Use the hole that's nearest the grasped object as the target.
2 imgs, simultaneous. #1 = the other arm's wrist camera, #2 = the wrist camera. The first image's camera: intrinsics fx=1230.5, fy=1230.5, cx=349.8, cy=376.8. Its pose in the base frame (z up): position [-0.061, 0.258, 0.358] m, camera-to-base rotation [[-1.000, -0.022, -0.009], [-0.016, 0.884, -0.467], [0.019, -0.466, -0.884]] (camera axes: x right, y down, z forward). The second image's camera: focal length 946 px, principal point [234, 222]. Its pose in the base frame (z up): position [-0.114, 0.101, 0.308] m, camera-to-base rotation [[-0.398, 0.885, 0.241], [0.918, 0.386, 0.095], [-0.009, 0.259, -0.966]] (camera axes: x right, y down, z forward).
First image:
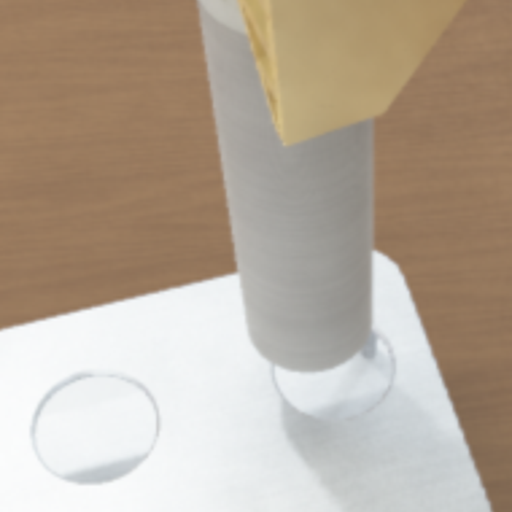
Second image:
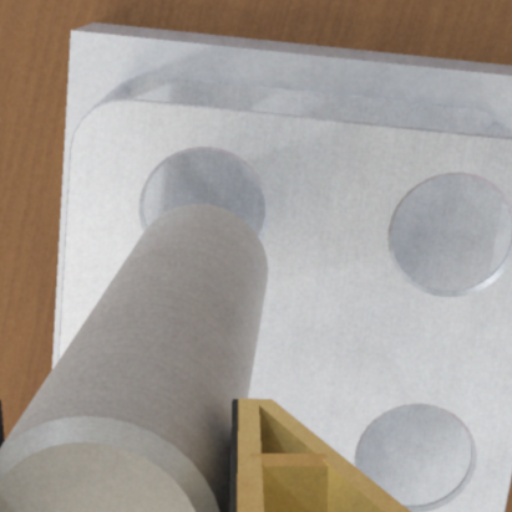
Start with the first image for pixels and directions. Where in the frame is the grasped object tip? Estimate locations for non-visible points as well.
[309, 324]
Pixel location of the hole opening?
[333, 364]
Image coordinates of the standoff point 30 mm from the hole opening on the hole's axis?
[334, 300]
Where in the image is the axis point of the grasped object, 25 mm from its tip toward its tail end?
[304, 257]
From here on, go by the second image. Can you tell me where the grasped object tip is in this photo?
[201, 266]
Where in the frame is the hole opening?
[204, 210]
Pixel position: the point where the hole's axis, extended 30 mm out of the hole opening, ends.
[198, 247]
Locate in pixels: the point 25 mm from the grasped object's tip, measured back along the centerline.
[185, 307]
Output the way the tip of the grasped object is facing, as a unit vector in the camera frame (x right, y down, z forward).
[0.09, -0.26, 0.96]
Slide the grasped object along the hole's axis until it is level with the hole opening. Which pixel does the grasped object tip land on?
[205, 235]
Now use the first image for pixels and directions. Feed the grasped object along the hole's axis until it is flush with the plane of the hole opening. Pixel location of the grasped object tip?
[310, 374]
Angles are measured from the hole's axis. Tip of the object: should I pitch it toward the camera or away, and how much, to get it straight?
Away, 4°
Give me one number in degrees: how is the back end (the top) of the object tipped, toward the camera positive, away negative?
-4°
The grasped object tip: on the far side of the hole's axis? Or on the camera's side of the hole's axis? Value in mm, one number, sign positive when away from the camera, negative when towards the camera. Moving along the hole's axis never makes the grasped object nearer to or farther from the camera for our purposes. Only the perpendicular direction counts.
-2.6
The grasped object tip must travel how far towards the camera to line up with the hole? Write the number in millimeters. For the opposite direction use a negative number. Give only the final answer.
-2.6
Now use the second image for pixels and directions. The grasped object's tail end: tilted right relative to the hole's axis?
no
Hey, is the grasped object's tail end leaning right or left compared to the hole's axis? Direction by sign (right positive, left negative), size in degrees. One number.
-4
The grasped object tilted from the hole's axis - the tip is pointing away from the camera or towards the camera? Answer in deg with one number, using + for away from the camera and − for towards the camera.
-1
